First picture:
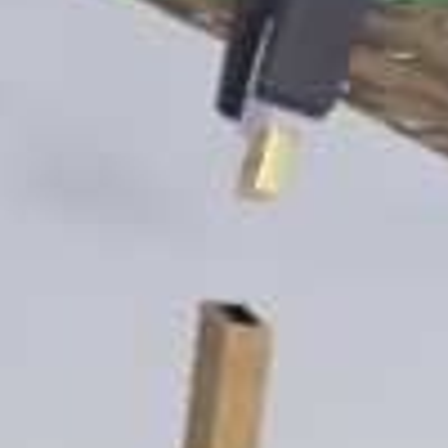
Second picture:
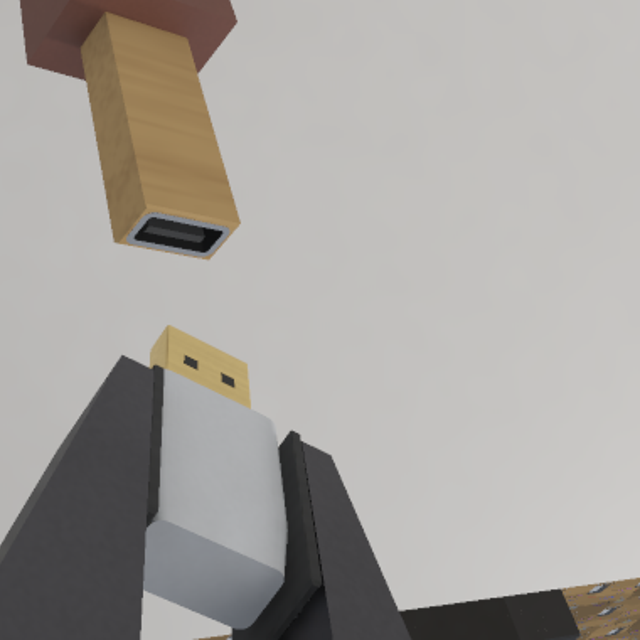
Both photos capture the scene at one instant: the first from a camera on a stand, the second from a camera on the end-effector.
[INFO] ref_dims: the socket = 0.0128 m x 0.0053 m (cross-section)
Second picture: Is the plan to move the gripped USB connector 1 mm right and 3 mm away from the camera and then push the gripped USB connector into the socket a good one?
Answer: Not yet. Tilt the gripped USB connector's tail end 7.2° right and 25.8° away from the camera, pivoting on its tip. Twist it 2.1° counterclockwise, as seen from its tail end. Then make that move, and guide it straight in.

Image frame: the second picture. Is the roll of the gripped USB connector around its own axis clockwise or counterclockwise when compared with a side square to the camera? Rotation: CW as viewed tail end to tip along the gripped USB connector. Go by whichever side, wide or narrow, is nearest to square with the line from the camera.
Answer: Clockwise
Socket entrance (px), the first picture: [236, 313]
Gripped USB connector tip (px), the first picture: [255, 196]
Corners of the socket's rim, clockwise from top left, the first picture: [213, 303], [240, 304], [260, 324], [233, 323]
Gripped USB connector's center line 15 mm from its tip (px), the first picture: [275, 118]
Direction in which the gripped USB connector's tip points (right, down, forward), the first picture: [-0.26, 0.88, -0.39]
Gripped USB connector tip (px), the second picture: [199, 356]
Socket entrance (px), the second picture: [179, 235]
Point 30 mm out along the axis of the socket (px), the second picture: [224, 430]
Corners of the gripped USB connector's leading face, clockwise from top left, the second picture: [167, 322], [248, 362], [229, 389], [149, 350]
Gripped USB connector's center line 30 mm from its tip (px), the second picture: [201, 542]
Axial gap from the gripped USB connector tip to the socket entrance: 21 mm
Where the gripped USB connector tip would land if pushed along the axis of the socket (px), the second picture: [169, 224]
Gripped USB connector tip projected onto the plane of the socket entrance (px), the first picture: [241, 310]

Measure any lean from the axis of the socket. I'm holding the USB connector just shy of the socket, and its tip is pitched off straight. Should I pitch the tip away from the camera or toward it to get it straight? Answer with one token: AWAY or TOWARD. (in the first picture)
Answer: AWAY
